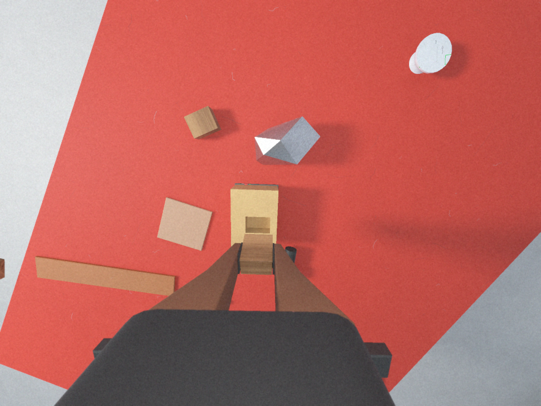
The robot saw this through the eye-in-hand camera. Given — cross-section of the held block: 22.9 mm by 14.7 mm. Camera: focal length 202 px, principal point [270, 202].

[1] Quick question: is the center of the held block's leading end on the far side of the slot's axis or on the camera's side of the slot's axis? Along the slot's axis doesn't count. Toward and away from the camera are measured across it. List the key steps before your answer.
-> Leading end at [258, 240], slot at [257, 225]
Gap along the axis ≈ 45.8 mm
Pushed straight in, it lands at [261, 222]
Its miss has a component of 2.9 px towards the camera
Scale that way ≈ 0.9 px/mm
Offset = 2.9 / 0.9 = 3.2 mm
Answer: Camera's side
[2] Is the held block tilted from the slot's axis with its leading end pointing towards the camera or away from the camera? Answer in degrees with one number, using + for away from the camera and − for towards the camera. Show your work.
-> Leading end at [258, 240]
20 mm back along its center line: [256, 259]
If it were straight, that would be at [257, 252]
The difference has a component of 8.1 px away from the camera
At about 1.23 px/mm, that's 8.1 / 1.23 = 6.6 mm
Its rear end leans asin(6.6 / 20) = 19° that way, so its leading end points towards the camera
Answer: -19
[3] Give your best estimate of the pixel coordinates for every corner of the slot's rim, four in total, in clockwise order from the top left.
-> [245, 216], [270, 217], [269, 233], [245, 232]
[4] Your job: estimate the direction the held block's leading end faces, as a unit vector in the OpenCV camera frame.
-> [0.02, -0.54, 0.84]
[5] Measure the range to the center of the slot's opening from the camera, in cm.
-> 21.4 cm
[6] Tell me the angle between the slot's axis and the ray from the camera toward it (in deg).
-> 20°
